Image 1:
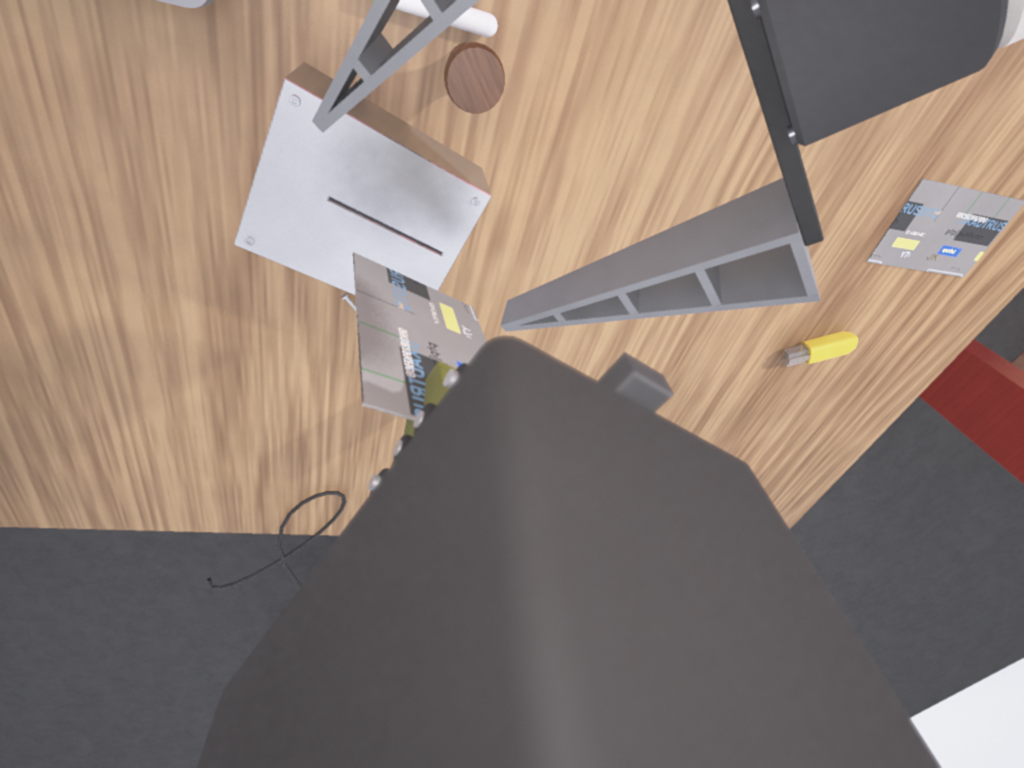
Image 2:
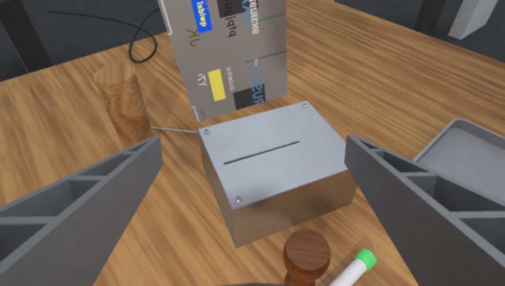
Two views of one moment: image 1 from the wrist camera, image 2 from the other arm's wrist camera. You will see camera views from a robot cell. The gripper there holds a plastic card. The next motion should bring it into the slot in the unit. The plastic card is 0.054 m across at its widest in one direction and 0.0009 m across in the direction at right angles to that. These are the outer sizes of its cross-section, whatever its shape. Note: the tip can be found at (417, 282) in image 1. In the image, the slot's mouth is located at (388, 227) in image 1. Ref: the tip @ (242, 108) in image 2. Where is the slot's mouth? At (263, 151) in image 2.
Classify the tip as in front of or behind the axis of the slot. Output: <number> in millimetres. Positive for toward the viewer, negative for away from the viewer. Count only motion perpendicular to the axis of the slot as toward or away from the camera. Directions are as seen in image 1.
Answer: -5

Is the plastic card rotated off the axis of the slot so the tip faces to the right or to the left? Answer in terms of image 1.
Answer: left

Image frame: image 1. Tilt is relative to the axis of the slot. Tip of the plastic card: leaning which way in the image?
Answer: Left

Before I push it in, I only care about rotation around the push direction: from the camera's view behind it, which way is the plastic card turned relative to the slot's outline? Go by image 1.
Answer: Clockwise

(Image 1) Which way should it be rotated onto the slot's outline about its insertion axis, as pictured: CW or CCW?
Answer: CCW

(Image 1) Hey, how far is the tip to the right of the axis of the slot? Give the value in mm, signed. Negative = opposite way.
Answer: +13
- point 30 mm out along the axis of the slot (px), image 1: (385, 256)
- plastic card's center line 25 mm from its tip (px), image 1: (425, 315)
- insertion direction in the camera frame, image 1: [-0.15, -0.63, 0.76]
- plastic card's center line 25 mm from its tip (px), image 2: (236, 70)
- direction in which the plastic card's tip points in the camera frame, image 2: [0.08, 0.67, 0.74]
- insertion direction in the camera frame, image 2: [-0.01, 0.73, 0.69]
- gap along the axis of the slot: 40 mm
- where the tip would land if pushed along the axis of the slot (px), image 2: (244, 157)
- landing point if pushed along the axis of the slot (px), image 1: (416, 241)

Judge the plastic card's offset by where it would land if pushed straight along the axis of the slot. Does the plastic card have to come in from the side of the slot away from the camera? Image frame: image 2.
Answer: No
